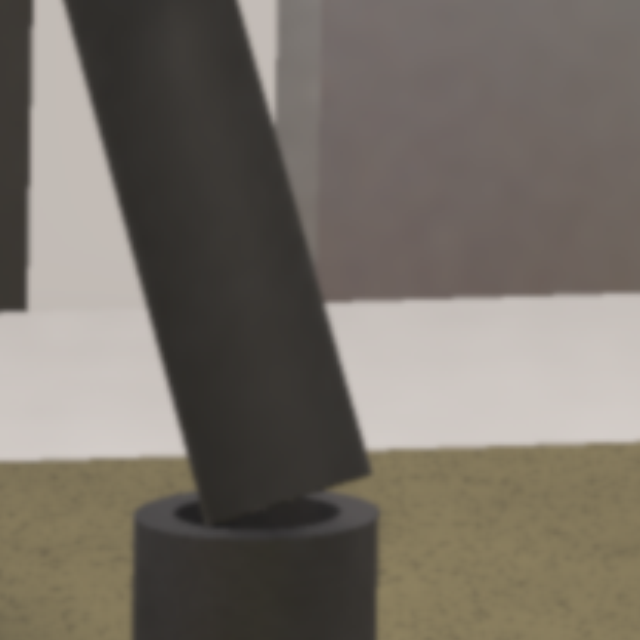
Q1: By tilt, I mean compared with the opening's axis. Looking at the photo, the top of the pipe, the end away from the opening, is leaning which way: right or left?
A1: left
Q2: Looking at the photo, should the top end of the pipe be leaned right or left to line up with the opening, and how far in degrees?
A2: Right, 17°
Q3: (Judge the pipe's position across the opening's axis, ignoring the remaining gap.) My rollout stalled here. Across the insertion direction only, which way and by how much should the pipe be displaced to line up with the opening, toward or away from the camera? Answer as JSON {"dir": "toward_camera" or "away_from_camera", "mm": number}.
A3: {"dir": "away_from_camera", "mm": 13.0}
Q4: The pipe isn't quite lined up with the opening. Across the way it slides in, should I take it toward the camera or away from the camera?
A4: away
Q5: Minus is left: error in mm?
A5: 3.1 mm
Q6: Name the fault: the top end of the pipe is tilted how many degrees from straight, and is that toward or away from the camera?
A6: 13 degrees away from the camera
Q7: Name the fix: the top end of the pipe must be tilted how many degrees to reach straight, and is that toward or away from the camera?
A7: 13 degrees toward the camera
